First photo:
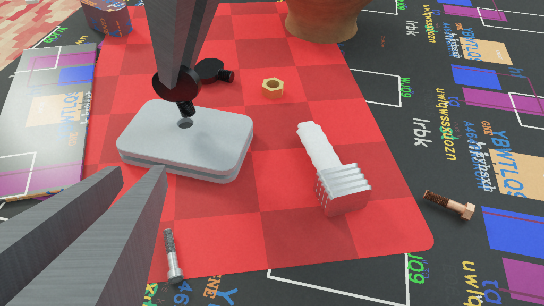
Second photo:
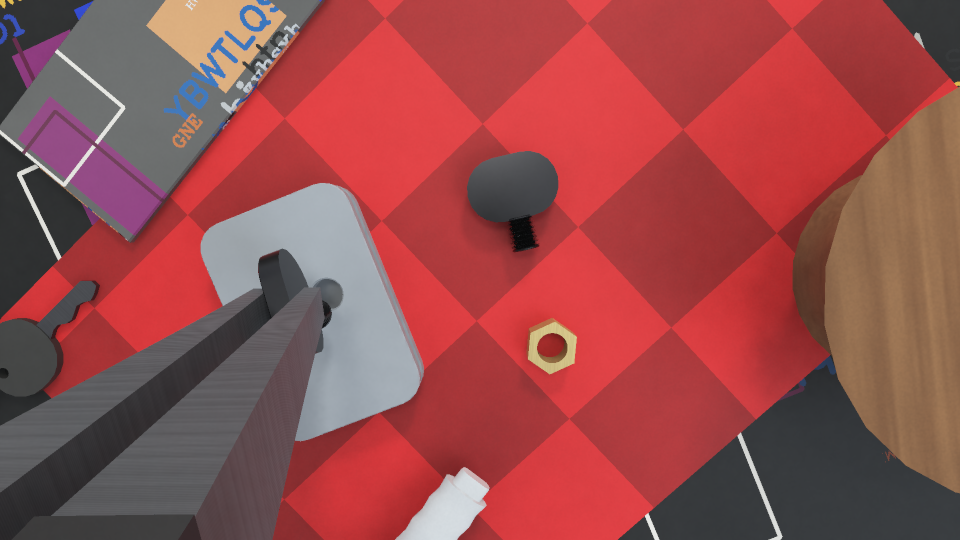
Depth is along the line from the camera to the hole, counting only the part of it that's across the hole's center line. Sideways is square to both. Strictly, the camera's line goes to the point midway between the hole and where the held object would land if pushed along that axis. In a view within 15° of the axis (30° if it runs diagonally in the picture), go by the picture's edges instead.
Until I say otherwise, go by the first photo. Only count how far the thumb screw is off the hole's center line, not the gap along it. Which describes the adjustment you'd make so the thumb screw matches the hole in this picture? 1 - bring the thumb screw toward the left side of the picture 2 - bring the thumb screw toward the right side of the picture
1
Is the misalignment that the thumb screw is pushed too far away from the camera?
No
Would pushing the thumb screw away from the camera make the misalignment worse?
No
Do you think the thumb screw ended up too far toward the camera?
Yes
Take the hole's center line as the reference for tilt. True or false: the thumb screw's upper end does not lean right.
true
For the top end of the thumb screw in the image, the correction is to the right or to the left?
right
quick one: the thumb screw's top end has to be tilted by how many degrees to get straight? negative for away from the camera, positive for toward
+13°
